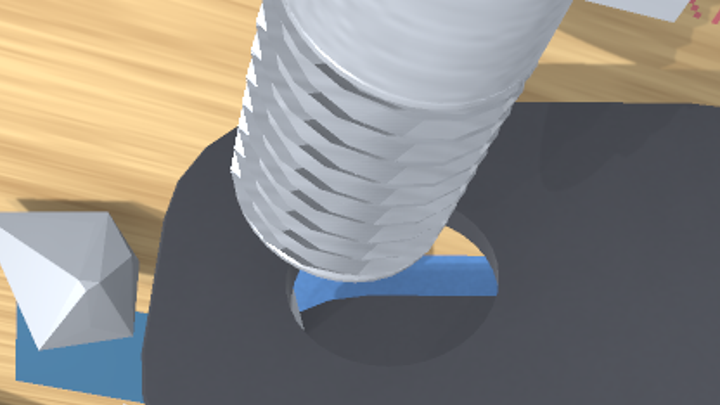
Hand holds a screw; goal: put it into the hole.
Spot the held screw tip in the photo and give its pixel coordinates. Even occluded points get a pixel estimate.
[341, 186]

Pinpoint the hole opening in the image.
[392, 277]

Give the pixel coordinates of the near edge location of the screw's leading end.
[348, 279]

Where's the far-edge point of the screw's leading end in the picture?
[335, 97]

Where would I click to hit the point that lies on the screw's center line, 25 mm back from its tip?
[405, 13]

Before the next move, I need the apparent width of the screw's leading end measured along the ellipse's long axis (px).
206 px

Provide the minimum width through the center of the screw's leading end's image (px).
174 px

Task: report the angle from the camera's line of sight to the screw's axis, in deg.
31 deg

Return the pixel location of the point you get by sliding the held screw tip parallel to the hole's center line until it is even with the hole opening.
[352, 247]

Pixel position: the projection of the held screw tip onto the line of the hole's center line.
[385, 217]

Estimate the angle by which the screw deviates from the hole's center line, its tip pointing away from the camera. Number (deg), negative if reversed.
+15

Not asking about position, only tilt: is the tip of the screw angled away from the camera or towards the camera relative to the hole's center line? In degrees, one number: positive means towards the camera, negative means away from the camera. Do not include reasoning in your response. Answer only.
-15

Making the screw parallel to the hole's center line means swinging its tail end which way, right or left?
left

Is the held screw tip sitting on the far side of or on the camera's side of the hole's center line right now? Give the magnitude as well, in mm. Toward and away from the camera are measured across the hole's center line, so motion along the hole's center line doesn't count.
far side, 4 mm

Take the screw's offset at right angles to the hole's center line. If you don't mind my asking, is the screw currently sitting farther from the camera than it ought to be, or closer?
farther

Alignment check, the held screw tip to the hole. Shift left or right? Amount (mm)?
right, 3 mm
